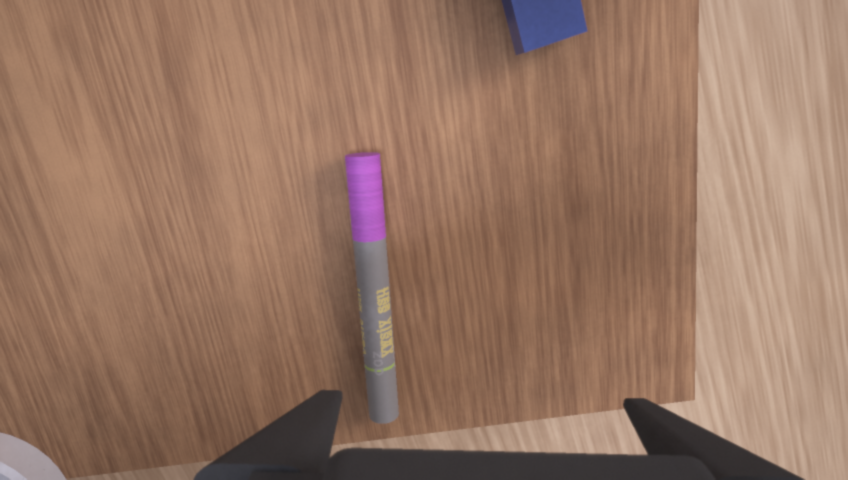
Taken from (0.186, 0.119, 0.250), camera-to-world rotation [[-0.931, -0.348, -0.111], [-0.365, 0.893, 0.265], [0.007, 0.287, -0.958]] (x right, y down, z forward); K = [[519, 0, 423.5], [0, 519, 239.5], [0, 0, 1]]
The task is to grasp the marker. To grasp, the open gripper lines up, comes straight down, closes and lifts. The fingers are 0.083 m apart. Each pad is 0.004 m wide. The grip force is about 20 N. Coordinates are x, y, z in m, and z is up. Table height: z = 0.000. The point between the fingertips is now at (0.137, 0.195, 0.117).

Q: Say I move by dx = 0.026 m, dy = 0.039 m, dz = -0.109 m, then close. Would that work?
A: Yes
